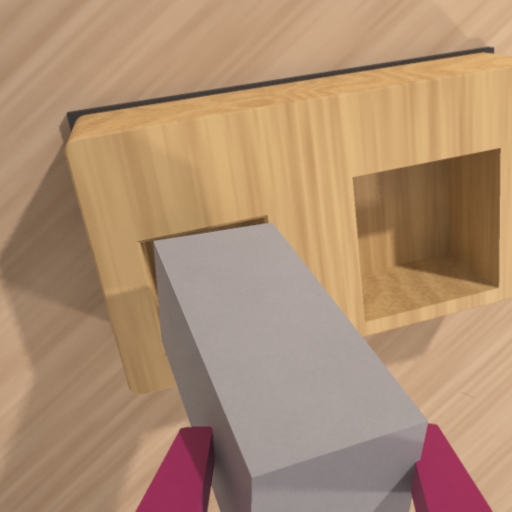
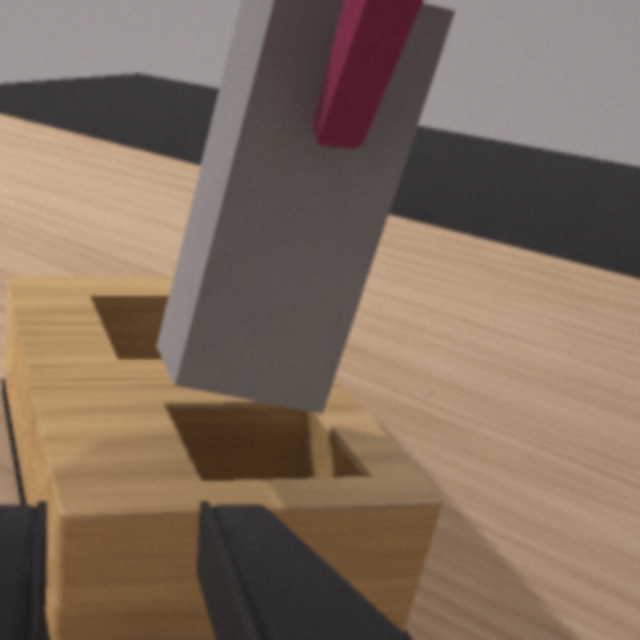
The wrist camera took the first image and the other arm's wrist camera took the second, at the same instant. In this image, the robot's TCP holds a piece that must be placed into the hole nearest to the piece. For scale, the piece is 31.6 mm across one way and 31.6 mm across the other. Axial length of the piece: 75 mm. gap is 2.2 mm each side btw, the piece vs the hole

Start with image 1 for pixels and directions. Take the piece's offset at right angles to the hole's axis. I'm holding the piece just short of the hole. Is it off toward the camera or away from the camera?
It's off toward the camera.
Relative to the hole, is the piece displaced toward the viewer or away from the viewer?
Toward the viewer
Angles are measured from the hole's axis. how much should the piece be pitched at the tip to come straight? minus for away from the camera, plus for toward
-10.8°
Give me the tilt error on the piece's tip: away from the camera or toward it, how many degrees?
Toward the camera, 10.8°
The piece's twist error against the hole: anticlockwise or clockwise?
The twist error is clockwise.
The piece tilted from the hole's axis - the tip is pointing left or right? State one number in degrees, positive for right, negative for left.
-5.1
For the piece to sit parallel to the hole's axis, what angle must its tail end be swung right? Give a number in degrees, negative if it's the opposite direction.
-5.1
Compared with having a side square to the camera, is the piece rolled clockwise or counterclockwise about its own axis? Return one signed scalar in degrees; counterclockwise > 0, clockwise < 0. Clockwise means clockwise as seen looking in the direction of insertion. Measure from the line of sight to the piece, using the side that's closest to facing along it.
-21.5
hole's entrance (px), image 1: (214, 286)
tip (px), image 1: (216, 282)
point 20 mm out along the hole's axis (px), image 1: (225, 317)
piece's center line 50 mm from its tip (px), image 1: (284, 411)
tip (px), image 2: (234, 378)
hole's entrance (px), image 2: (260, 437)
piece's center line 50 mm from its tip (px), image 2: (303, 136)
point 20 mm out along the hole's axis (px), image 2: (274, 355)
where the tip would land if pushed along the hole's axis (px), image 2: (225, 438)
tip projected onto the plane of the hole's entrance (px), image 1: (209, 261)
